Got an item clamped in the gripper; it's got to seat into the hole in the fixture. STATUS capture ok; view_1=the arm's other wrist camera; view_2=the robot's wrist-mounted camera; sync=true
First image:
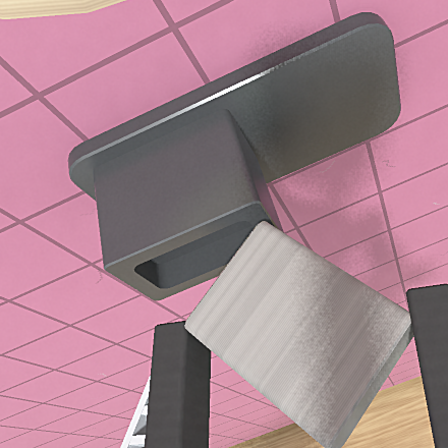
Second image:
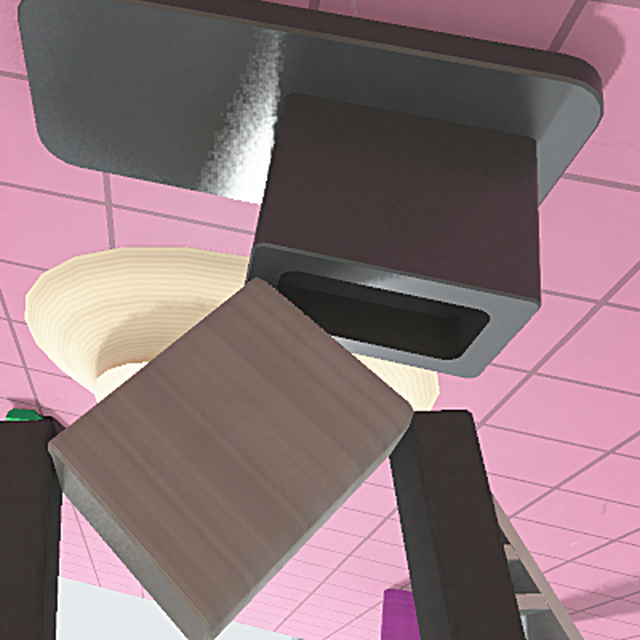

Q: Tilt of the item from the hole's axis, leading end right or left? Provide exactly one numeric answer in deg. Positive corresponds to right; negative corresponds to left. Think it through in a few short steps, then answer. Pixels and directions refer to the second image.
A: Leading end at (323, 363)
30 mm back along its center line: (177, 497)
If it were straight, that would be at (294, 570)
The difference has a component of 124.9 px left
At about 7.65 px/mm, that's 124.9 / 7.65 = 16.3 mm
Its back end leans asin(16.3 / 30) = 33° that way, so its leading end points right
Answer: 33
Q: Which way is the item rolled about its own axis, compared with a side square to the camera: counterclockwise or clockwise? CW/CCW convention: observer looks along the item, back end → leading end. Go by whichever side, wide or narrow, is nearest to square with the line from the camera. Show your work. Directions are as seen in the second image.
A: Across its leading end, its midline runs from (252, 301) to (401, 432)
Square to the camera, that would run from (255, 292) to (394, 439)
So it's rolled about 12° counterclockwise
Answer: counterclockwise
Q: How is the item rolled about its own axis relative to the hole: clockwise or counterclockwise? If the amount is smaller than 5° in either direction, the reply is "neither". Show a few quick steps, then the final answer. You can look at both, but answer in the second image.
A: Across its leading end, its midline runs from (252, 301) to (401, 432)
Matched to the hole, that would run from (252, 300) to (401, 433)
So it's rolled about 1° counterclockwise
Answer: neither
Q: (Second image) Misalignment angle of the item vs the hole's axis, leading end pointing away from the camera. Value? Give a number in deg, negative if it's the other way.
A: 10
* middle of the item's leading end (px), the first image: (234, 280)
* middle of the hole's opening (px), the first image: (201, 257)
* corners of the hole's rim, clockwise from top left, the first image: (129, 268), (246, 218), (268, 246), (163, 290)
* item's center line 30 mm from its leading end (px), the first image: (337, 355)
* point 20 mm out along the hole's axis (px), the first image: (219, 331)
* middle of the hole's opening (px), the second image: (373, 317)
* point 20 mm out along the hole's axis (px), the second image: (360, 439)
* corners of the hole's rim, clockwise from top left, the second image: (282, 267), (496, 312), (456, 362), (266, 321)
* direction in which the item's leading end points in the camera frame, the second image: [0.73, -0.54, 0.42]
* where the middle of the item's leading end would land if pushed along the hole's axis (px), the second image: (330, 309)
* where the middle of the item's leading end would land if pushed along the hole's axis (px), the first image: (224, 246)
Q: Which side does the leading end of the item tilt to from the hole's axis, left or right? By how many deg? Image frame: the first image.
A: left, 33°
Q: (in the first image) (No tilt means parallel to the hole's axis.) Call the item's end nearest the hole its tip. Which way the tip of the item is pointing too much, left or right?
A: It points too much to the left.
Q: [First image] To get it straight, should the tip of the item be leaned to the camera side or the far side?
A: Lean it 7° to the camera side.
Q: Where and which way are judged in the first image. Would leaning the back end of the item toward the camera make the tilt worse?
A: Yes
